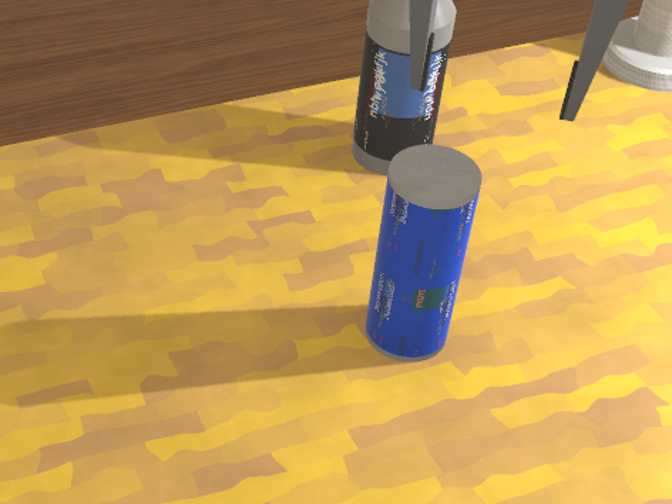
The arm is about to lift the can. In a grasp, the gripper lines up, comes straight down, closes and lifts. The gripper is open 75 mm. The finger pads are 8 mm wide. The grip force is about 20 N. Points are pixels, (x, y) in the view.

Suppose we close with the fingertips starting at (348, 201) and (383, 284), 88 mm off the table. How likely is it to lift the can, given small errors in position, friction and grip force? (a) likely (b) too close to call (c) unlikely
c
